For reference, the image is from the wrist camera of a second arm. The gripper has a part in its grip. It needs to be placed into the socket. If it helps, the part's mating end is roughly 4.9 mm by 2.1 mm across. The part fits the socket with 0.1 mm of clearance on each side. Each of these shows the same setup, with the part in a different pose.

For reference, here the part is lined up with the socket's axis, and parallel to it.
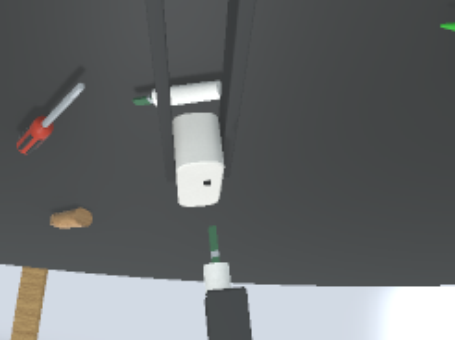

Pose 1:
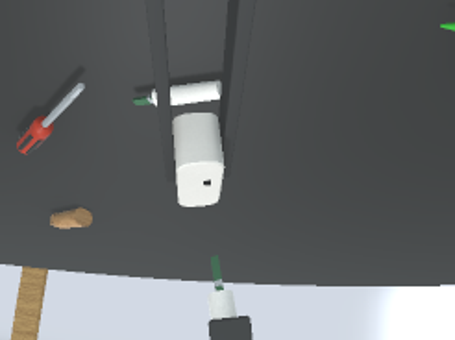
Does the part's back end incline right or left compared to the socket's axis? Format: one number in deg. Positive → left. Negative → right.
-3
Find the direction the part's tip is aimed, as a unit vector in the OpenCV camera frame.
[-0.12, -0.84, 0.53]
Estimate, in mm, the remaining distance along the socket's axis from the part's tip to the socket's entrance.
22.6 mm

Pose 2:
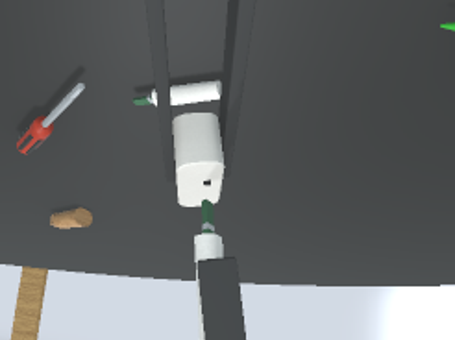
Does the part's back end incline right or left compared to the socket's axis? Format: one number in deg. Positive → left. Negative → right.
+3
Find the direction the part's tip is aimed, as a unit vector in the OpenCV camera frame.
[-0.02, -0.91, 0.41]
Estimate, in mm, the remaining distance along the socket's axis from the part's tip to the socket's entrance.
5.0 mm

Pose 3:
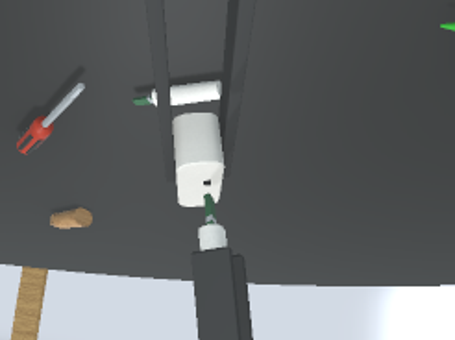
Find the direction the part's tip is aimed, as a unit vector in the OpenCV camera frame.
[-0.07, -0.86, 0.50]
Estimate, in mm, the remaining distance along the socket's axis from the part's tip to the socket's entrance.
3.0 mm

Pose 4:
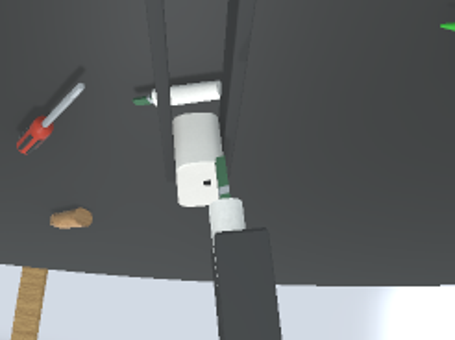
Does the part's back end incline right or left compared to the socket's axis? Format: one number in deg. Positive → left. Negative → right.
0
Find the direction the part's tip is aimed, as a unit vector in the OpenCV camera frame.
[-0.08, -0.89, 0.44]
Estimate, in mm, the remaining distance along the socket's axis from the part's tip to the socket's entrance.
8.3 mm

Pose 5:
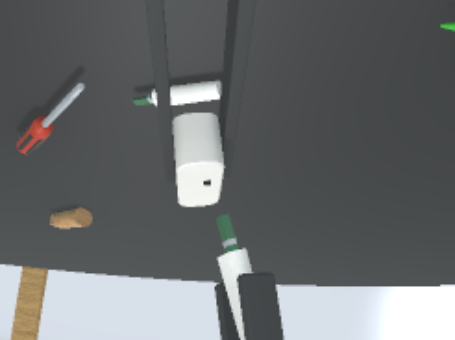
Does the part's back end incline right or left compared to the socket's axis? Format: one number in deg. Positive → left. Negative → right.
-9
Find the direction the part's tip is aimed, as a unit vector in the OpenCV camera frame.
[-0.24, -0.91, 0.33]
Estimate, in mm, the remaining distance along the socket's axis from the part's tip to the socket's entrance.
11.0 mm
